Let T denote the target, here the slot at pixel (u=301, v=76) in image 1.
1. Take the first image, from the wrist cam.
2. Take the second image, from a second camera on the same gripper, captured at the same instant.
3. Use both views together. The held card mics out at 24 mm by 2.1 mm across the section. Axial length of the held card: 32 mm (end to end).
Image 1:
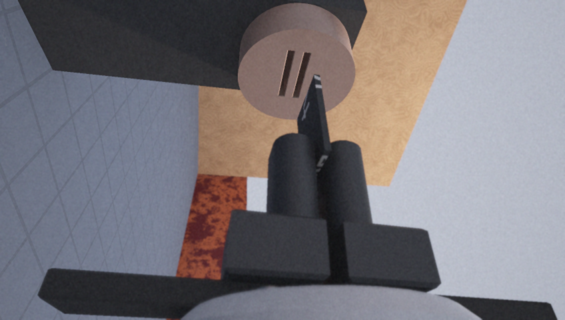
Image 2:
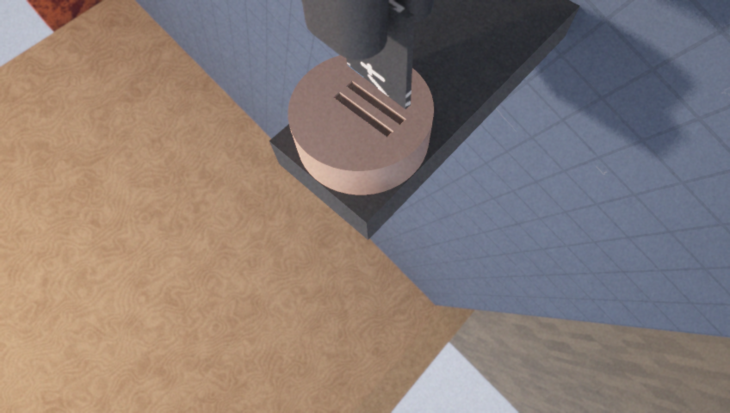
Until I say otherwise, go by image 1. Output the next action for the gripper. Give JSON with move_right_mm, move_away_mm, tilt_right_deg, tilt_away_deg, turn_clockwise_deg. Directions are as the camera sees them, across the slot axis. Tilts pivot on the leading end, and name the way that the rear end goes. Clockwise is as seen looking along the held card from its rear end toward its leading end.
{"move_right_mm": -1.8, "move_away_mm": 7.0, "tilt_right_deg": -1, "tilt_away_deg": -1, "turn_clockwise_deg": -3}

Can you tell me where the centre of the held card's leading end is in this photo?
(307, 98)

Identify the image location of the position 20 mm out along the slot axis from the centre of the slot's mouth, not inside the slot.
(303, 111)

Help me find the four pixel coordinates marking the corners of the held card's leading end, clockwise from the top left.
(313, 73), (319, 74), (301, 119), (296, 119)

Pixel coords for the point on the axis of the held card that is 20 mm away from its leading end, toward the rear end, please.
(312, 141)

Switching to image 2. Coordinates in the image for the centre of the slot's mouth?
(362, 113)

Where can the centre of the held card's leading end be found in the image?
(378, 84)

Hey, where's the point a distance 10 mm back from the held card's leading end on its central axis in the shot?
(376, 60)

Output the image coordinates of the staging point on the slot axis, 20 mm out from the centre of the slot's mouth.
(359, 72)

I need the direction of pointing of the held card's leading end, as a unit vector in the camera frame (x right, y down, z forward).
[0.07, 0.40, 0.91]

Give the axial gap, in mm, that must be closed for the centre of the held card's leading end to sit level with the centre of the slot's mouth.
20.0 mm

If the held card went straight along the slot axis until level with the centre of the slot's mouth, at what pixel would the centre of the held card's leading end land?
(378, 125)

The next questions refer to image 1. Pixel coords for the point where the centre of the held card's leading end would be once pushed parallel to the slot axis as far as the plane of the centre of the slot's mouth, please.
(304, 63)

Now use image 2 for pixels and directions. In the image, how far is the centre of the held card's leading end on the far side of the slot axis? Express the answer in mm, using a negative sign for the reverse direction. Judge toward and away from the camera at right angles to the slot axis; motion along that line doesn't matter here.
-4.9

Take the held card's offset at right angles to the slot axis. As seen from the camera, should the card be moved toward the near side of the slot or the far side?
far
